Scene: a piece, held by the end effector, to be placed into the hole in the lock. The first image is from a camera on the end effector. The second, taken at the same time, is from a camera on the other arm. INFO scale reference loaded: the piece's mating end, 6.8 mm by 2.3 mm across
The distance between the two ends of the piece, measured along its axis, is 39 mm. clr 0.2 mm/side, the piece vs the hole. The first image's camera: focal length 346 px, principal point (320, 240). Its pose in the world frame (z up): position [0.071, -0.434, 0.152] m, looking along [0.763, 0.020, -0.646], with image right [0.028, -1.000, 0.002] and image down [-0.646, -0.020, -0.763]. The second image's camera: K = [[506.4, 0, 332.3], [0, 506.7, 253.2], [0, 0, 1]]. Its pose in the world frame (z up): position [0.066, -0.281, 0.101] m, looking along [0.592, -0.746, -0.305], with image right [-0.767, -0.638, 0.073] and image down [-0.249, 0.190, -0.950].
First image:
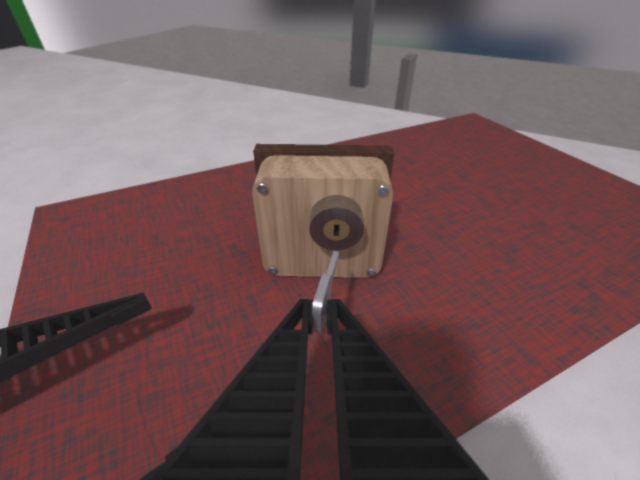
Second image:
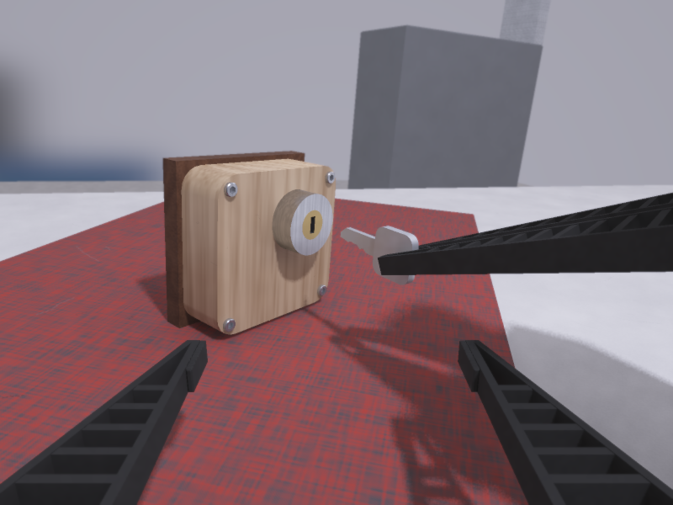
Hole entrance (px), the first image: (336, 230)
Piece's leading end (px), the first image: (337, 253)
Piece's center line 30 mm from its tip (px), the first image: (322, 304)
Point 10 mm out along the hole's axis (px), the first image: (336, 243)
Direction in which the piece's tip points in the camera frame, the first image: [0.23, -0.63, 0.74]
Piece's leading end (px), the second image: (342, 233)
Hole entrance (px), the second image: (312, 225)
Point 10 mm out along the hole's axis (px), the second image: (330, 230)
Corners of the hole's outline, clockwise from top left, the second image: (310, 217), (315, 216), (314, 232), (309, 233)
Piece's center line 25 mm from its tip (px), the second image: (385, 251)
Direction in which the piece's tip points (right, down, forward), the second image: [-0.62, -0.29, 0.73]
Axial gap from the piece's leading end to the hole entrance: 16 mm
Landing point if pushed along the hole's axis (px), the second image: (312, 225)
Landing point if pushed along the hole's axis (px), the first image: (336, 230)
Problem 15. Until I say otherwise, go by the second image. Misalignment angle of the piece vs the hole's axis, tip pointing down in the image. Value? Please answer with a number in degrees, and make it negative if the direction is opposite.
-4
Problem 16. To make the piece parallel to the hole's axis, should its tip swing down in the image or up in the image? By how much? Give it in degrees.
Down, 4°
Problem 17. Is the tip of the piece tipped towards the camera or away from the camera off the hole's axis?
Away
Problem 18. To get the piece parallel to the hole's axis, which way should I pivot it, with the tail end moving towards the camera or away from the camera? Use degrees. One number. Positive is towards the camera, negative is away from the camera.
-11
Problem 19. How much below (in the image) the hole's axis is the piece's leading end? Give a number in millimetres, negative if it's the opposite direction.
0
